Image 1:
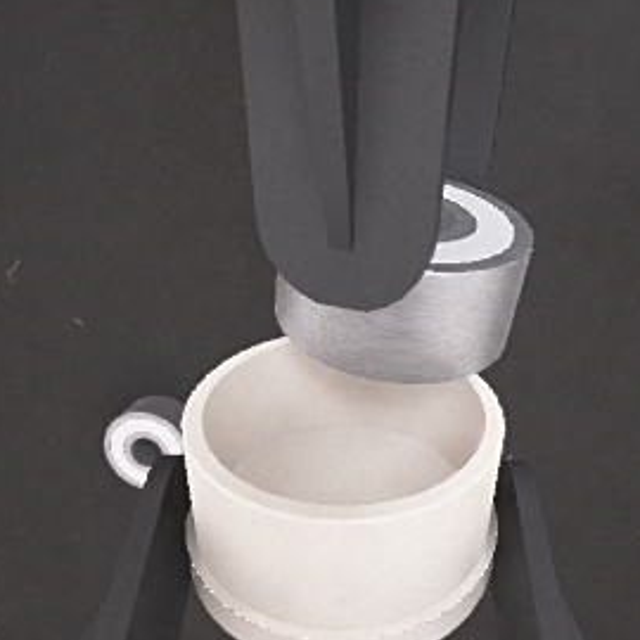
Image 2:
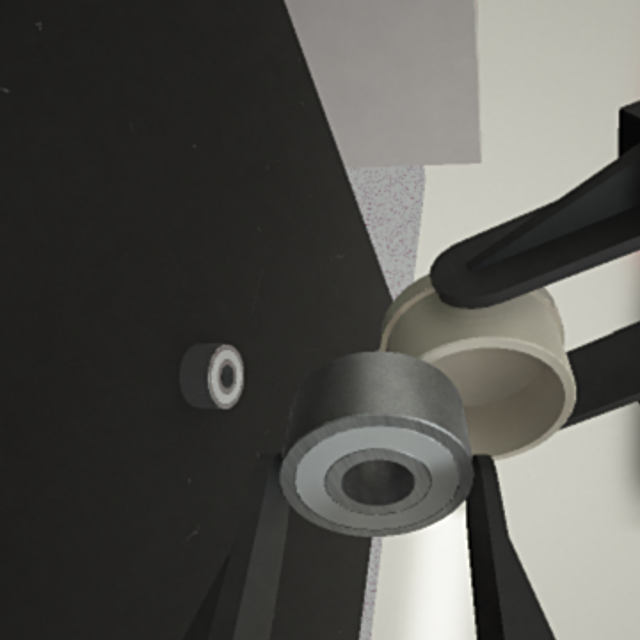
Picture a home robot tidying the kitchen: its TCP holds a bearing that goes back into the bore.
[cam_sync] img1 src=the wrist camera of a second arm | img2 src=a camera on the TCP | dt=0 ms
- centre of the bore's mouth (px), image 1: (346, 406)
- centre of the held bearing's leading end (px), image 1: (392, 313)
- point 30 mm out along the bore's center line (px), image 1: (349, 190)
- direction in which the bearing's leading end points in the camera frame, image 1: [-0.14, 0.82, 0.56]
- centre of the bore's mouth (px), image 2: (479, 410)
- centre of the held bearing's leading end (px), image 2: (378, 419)
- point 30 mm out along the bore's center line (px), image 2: (497, 533)
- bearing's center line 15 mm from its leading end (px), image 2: (378, 473)
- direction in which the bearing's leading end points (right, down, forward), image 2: [-0.07, -0.66, 0.74]
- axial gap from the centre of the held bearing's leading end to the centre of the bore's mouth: 0.3 cm
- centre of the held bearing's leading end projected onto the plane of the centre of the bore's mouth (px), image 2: (379, 409)
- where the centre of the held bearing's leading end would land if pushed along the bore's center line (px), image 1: (391, 330)
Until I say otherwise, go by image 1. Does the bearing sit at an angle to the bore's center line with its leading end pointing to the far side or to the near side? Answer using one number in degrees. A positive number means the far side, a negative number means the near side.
3.1
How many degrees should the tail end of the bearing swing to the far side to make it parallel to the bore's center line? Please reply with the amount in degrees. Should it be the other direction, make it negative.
3.1
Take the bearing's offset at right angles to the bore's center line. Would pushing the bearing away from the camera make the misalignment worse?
Yes
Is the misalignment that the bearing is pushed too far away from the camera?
Yes
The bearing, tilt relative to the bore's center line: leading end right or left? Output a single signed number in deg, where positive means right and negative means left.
-5.1
